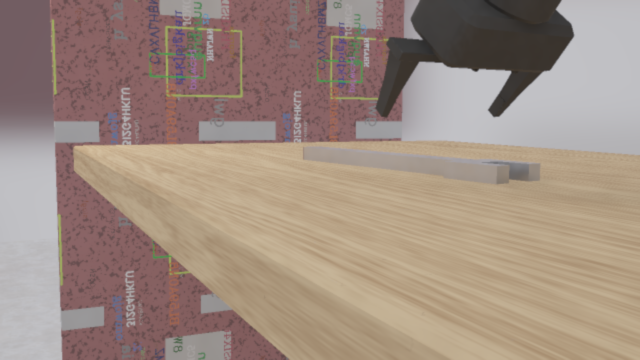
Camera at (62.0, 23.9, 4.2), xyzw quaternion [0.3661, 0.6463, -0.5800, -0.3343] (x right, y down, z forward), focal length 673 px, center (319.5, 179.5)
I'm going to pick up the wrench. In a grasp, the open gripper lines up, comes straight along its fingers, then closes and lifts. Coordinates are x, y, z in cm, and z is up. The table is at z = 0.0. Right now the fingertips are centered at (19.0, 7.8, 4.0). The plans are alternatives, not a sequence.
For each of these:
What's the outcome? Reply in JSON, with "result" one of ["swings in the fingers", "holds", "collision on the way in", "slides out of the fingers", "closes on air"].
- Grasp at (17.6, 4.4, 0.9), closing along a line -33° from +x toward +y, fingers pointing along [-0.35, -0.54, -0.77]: {"result": "holds"}
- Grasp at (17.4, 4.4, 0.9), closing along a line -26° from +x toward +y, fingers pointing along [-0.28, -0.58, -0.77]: {"result": "holds"}
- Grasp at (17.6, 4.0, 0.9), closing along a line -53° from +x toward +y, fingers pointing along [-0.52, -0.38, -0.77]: {"result": "slides out of the fingers"}
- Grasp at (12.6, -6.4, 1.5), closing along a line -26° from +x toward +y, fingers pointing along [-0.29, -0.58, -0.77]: {"result": "closes on air"}
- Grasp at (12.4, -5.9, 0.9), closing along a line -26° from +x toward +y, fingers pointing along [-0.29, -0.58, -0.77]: {"result": "swings in the fingers"}
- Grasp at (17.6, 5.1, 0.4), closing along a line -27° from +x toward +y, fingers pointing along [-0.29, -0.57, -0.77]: {"result": "holds"}
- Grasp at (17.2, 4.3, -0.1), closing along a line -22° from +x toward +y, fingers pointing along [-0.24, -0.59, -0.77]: {"result": "collision on the way in"}
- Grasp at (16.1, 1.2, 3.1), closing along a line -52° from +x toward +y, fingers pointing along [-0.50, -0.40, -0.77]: {"result": "closes on air"}
